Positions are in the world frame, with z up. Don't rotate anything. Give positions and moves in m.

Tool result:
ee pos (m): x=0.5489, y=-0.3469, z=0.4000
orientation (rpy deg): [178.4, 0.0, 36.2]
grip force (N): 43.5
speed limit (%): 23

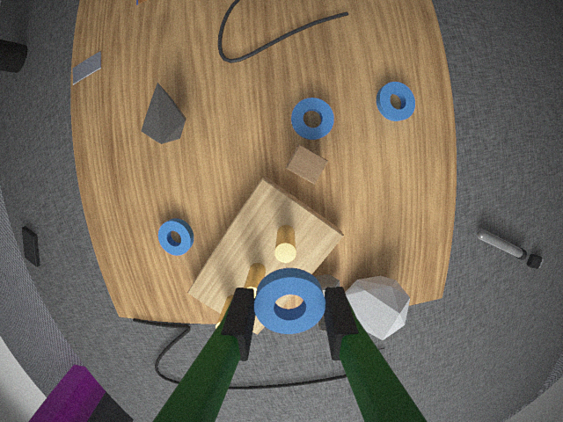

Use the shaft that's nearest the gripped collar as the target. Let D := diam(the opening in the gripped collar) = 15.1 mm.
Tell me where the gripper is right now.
x=0.5489, y=-0.3469, z=0.4000
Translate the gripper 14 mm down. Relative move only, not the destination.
x=0.0000, y=0.0000, z=-0.0140
